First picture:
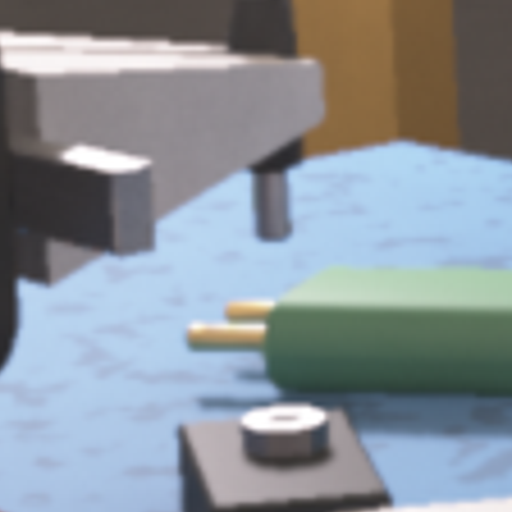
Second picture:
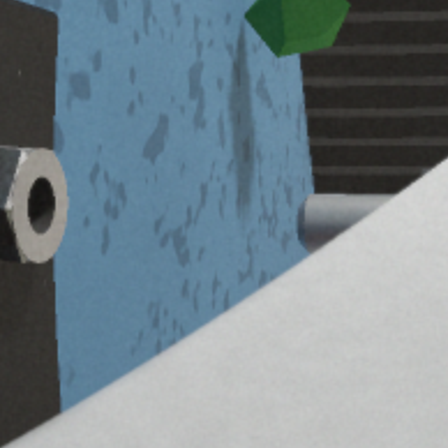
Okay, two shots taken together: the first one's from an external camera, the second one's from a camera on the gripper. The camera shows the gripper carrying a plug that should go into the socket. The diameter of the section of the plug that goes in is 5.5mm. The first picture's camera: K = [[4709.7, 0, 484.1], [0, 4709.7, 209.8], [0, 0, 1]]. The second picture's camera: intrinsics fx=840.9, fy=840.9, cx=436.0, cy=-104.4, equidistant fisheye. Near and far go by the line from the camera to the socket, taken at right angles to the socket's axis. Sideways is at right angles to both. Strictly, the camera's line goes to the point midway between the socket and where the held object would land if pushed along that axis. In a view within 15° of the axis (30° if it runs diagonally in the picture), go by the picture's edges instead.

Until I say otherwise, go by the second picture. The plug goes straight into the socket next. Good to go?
Yes. It's lined up and straight, so slide it straight in.
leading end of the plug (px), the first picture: (273,240)
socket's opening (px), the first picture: (284,418)
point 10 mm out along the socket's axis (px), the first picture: (280,351)
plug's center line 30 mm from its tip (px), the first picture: (261,34)
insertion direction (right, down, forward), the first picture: [0.05, 0.98, 0.19]
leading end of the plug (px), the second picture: (301,223)
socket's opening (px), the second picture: (41,205)
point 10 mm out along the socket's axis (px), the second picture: (132,214)
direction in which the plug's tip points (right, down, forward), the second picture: [-1.00, 0.03, 0.04]
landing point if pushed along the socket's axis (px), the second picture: (41,205)
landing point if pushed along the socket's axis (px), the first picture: (283,418)
